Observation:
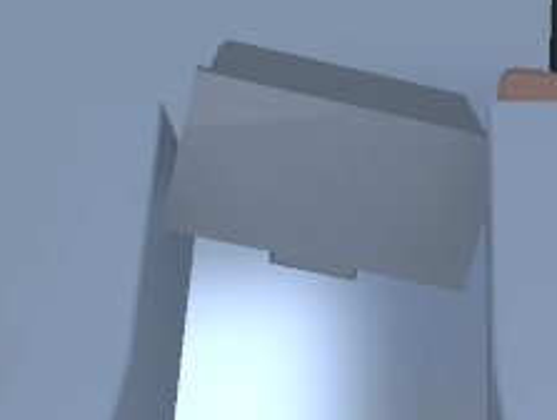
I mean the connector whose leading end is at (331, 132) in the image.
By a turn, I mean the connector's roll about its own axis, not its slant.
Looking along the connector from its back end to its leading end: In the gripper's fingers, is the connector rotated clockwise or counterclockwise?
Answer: Clockwise
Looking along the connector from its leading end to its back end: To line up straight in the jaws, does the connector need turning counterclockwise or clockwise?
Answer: Clockwise
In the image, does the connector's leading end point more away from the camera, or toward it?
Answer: Away
